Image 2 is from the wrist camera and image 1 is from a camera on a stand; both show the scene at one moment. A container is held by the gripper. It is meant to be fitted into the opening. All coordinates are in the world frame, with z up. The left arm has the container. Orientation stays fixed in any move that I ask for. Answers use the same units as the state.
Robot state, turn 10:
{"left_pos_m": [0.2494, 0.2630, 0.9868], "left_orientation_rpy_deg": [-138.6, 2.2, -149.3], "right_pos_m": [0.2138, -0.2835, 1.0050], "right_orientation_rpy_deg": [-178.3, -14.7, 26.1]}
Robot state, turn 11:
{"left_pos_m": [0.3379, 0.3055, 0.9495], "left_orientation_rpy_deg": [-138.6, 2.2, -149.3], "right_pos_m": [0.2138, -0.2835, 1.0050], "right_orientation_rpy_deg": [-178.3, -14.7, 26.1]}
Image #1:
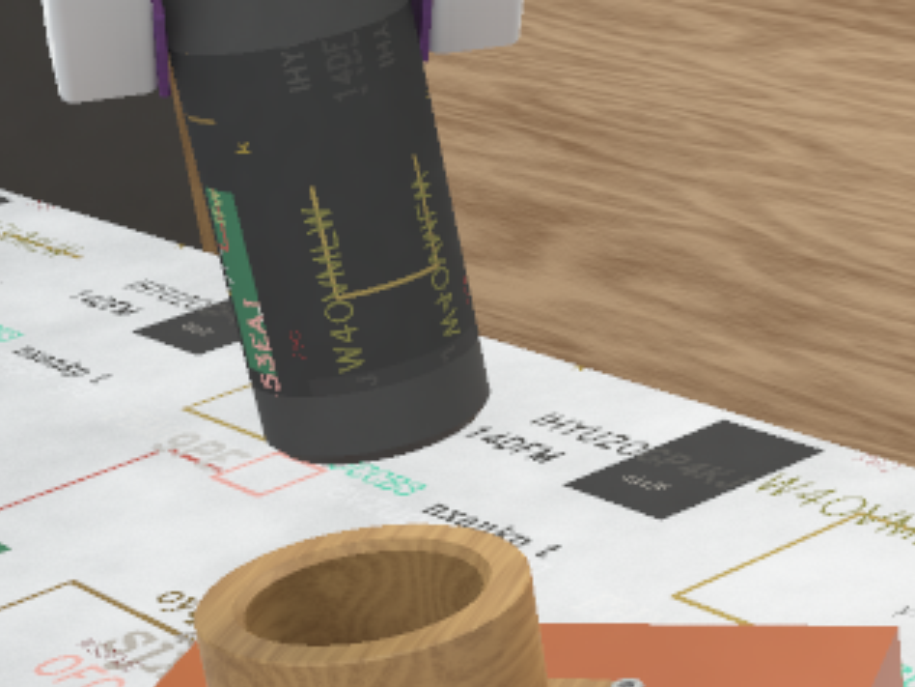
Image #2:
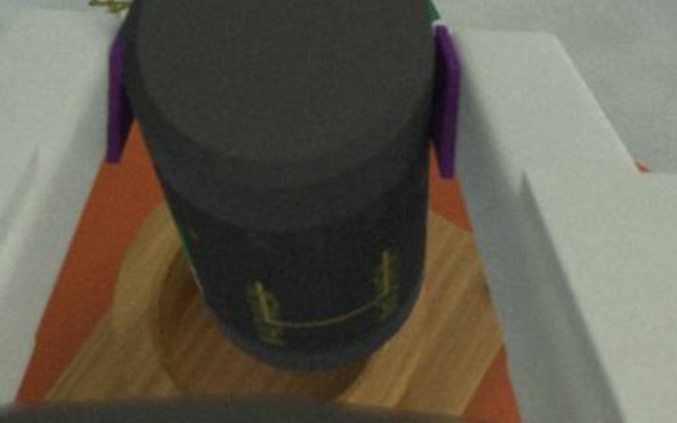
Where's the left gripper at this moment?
[0.3379, 0.3055, 0.9495]
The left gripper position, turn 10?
[0.2494, 0.2630, 0.9868]
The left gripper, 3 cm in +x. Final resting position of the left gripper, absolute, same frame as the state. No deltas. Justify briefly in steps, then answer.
Now at [0.3379, 0.3055, 0.9495]
Move by [0.0300, 0.0000, 0.0000]
x: 0.3379 + 0.0300 = 0.3679
y: 0.3055 + 0.0000 = 0.3055
z: 0.9495 + 0.0000 = 0.9495
=> [0.3679, 0.3055, 0.9495]
